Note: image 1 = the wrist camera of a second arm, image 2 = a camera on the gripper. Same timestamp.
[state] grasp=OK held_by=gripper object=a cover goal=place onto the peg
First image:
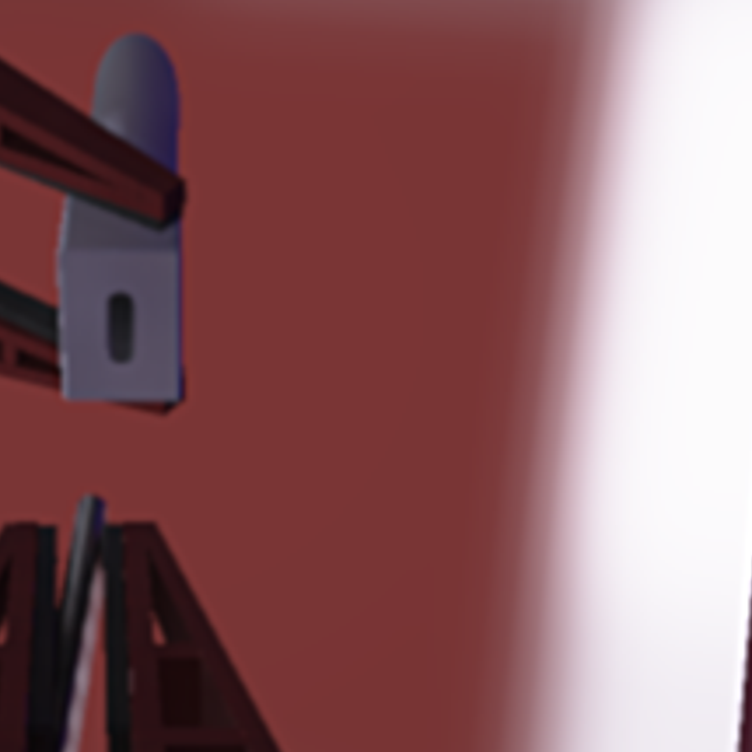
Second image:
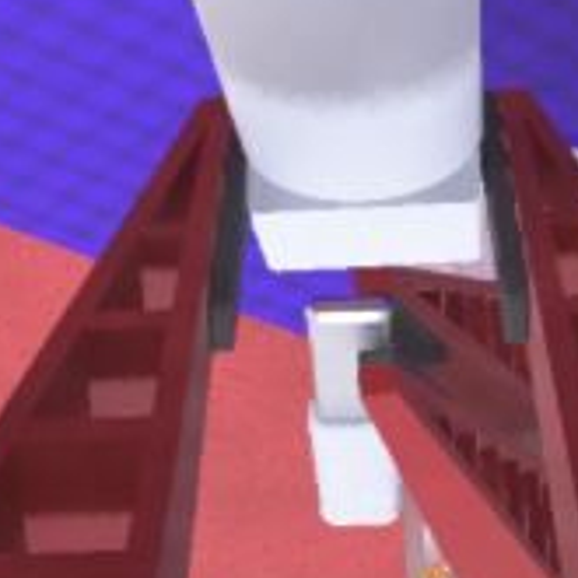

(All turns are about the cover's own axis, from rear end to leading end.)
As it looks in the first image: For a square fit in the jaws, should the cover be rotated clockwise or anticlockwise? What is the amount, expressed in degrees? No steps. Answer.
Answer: 0°

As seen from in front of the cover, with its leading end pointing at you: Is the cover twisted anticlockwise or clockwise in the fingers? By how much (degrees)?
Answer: 0°
